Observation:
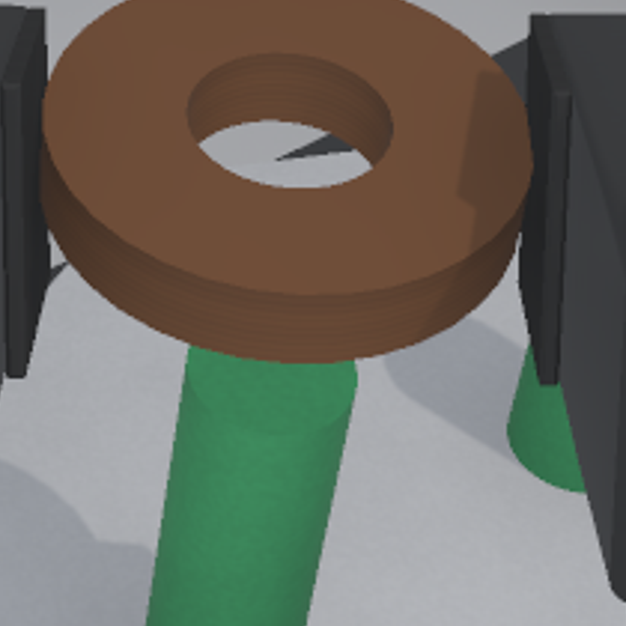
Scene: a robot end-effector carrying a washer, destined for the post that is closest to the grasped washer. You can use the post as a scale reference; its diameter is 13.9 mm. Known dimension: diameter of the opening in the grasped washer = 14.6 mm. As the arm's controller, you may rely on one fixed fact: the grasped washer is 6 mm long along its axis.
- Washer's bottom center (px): [281, 187]
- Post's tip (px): [272, 368]
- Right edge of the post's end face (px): [357, 384]
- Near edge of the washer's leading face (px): [248, 362]
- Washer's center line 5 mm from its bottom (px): [288, 134]
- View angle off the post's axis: 45°
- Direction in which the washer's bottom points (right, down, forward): [-0.10, 0.84, 0.53]
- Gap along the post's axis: 25.1 mm
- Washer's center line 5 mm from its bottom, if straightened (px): [290, 134]
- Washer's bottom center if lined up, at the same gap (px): [316, 128]
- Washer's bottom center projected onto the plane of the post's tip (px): [238, 431]
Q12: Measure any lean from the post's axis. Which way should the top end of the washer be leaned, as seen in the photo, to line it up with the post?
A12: Right
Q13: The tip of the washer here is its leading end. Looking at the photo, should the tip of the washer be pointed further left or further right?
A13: It should be pointed further left.
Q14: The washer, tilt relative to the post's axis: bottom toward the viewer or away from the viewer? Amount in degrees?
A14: 1° away
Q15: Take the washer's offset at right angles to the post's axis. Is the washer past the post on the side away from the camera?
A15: No
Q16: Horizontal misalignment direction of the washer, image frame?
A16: left
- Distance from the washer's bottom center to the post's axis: 7.4 mm
